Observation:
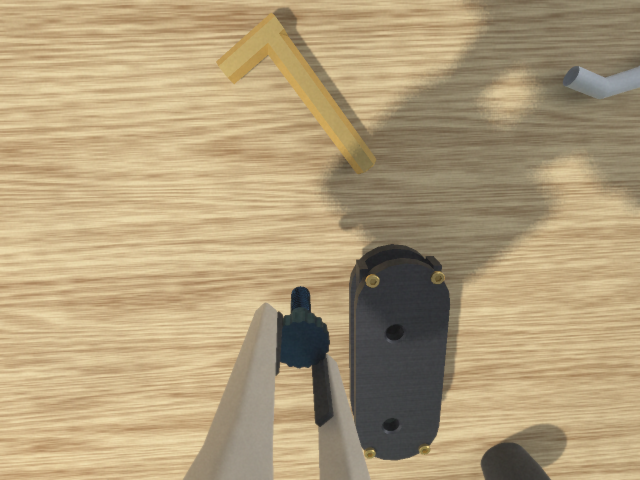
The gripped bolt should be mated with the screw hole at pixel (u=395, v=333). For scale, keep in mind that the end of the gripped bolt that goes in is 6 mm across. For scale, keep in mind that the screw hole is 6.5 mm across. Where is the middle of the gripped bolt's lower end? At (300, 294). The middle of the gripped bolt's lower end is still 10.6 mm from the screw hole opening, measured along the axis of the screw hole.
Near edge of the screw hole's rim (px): (393, 326)
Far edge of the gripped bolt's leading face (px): (303, 302)
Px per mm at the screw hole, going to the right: 2.8
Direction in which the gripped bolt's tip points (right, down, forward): [-0.05, -0.38, 0.92]
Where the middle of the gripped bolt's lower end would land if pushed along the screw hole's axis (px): (300, 279)
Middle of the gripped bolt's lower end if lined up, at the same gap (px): (403, 351)

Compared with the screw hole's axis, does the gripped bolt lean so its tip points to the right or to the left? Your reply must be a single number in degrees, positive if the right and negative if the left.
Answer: 1

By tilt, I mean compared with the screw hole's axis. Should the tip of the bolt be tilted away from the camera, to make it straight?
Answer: Yes

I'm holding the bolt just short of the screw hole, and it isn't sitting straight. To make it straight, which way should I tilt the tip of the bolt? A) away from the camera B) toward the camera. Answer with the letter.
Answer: A

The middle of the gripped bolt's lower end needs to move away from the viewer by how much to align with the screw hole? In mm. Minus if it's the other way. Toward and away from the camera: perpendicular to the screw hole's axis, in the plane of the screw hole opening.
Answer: 30
